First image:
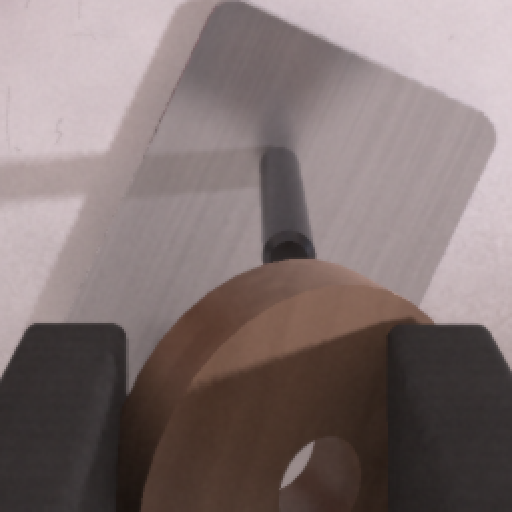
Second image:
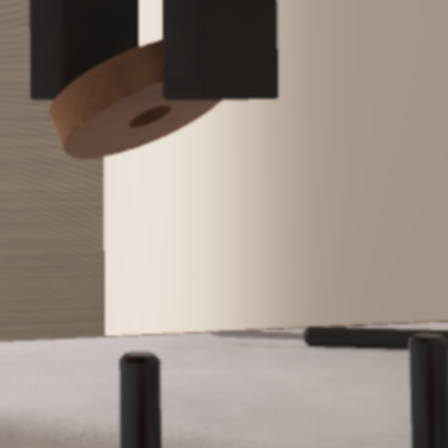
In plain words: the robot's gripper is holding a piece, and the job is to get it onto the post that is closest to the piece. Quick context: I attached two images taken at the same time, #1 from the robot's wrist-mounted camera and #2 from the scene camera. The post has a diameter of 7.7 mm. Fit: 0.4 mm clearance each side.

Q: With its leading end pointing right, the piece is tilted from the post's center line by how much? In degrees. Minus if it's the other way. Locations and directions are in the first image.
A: -29
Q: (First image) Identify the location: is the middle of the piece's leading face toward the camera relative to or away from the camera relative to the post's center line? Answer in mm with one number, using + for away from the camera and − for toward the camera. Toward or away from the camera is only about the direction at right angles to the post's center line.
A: 0.0
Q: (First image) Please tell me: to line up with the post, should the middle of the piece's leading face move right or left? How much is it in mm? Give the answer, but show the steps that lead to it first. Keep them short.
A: Leading end at (276, 444), post at (289, 260)
Gap along the axis ≈ 44.0 mm
Pushed straight on, it lands at (268, 261)
Its miss has a component of 21.0 px left
Scale that way ≈ 7.08 px/mm
Offset = 21.0 / 7.08 = 3.0 mm
Answer: Right, 3.0 mm
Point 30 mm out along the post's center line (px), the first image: (300, 367)
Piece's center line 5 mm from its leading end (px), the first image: (305, 471)
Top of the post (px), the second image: (139, 353)
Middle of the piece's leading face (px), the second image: (150, 116)
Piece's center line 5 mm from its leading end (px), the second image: (139, 93)
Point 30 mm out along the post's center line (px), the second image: (138, 191)
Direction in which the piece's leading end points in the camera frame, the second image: [0.36, 0.84, -0.40]
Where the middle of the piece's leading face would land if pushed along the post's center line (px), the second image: (152, 355)
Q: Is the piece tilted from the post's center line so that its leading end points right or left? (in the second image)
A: Right
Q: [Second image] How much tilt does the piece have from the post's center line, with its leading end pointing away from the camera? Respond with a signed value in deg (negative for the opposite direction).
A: -19
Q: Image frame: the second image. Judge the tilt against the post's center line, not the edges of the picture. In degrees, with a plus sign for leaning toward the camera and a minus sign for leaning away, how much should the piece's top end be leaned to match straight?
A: +19°
